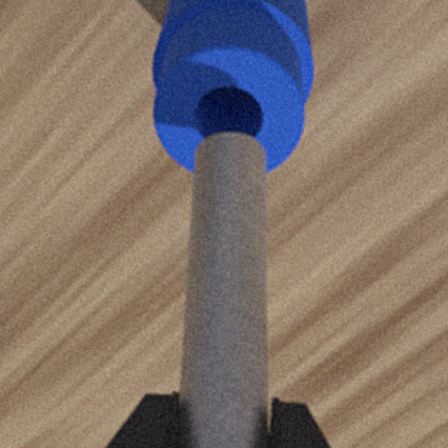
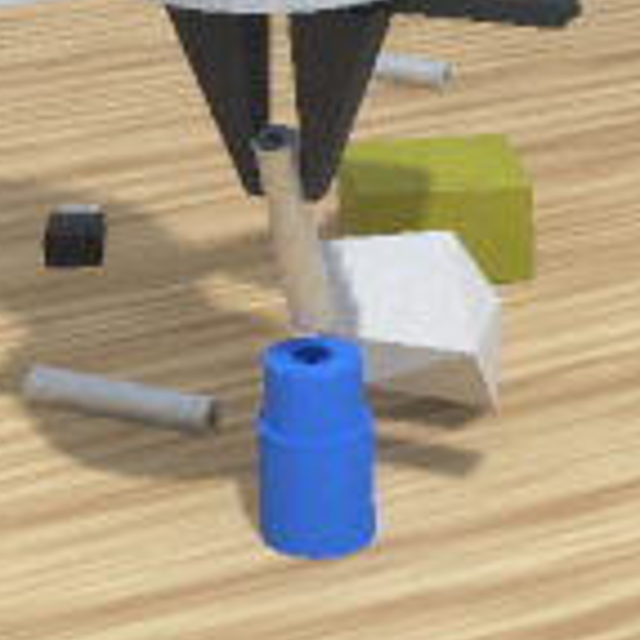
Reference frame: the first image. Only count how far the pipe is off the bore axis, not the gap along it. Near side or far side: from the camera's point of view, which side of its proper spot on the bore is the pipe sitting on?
Far side
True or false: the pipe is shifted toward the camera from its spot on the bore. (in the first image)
False
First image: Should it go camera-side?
Yes.
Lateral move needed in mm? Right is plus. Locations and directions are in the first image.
-0.7 mm
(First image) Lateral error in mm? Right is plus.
0.7 mm
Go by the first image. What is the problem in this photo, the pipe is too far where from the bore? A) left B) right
B
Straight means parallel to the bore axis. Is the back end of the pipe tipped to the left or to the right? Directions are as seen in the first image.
right
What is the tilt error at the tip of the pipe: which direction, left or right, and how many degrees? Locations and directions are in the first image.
Left, 2.4°
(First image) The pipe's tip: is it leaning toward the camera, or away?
toward
